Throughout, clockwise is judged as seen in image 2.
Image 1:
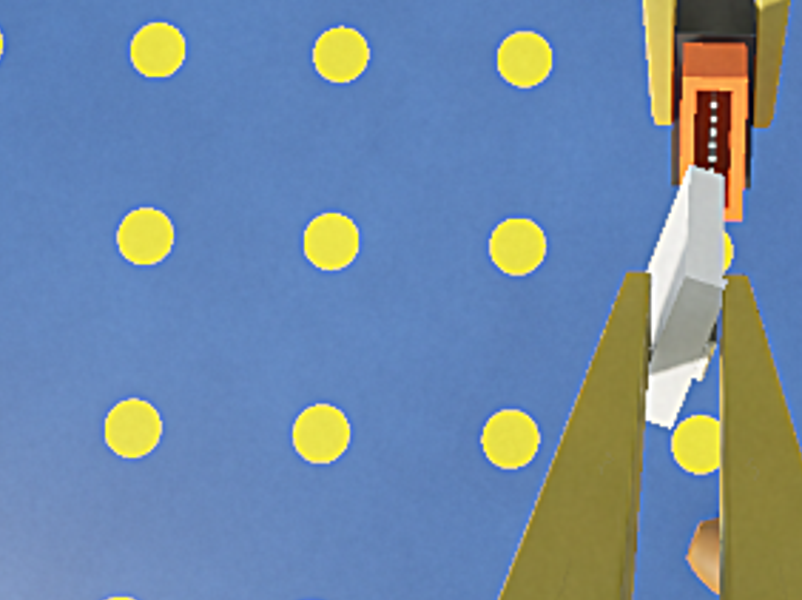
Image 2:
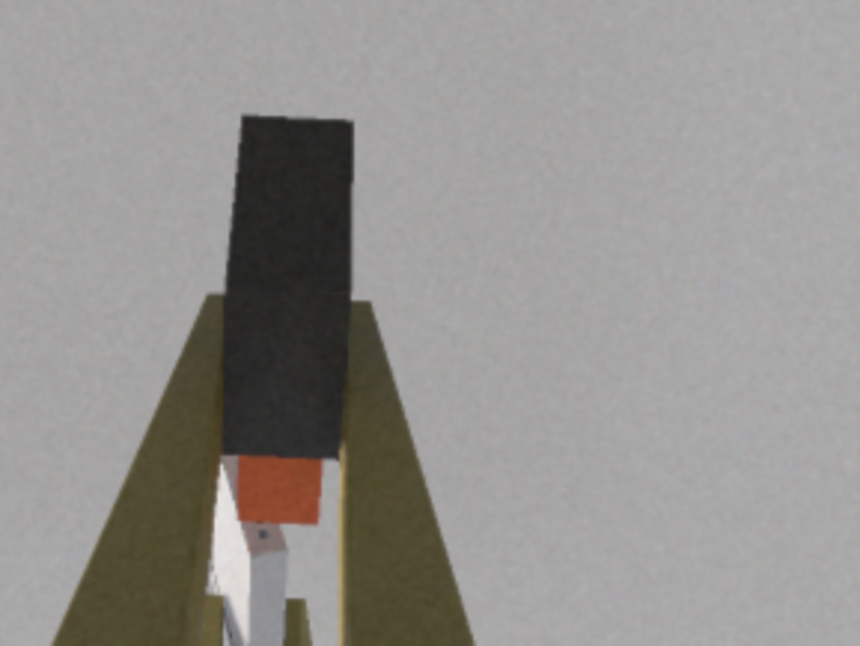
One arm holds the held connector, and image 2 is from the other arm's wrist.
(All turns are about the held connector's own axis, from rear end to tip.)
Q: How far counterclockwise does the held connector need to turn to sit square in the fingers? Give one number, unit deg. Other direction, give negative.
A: -18
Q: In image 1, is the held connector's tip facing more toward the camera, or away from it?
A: Away
